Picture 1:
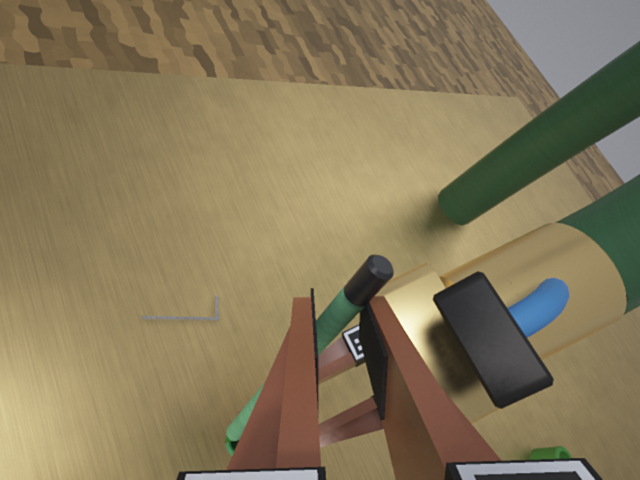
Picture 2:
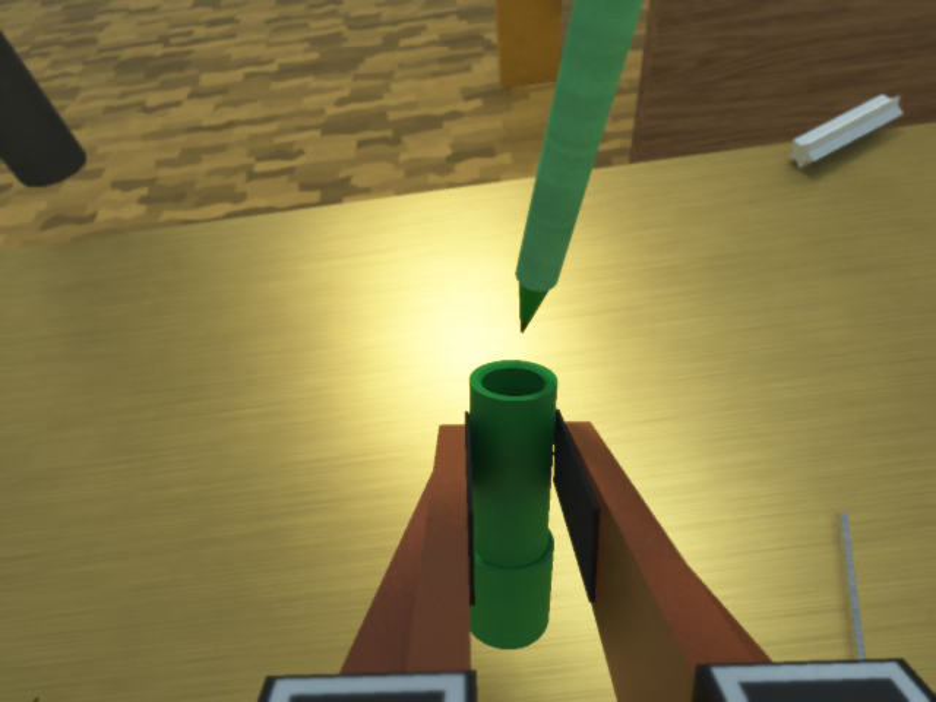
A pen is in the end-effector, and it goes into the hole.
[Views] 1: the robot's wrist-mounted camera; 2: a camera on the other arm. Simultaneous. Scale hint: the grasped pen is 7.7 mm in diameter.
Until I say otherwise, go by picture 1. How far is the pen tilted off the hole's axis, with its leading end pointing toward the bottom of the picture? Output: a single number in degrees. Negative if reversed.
16
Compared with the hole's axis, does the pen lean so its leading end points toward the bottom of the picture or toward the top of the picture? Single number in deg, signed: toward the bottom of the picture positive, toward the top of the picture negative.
16
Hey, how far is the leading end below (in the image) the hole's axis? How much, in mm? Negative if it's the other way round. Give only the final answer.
1
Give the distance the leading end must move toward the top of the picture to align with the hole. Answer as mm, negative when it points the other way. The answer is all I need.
1
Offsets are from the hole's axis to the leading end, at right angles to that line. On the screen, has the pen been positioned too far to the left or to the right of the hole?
It has been positioned too far to the left.
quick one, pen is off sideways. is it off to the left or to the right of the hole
to the left
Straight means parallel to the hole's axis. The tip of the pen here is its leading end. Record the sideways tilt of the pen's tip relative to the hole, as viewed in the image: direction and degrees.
Left, 23°
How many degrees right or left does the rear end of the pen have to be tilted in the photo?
23° left.
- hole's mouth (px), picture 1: [242, 440]
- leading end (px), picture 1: [225, 442]
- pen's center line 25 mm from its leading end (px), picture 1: [240, 425]
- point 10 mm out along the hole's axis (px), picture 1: [239, 440]
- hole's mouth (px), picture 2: [513, 378]
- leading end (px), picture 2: [522, 331]
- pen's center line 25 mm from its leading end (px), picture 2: [547, 236]
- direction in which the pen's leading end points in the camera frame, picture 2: [-0.09, 0.60, 0.80]
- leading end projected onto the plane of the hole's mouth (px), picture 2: [520, 362]
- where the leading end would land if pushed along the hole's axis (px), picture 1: [227, 442]
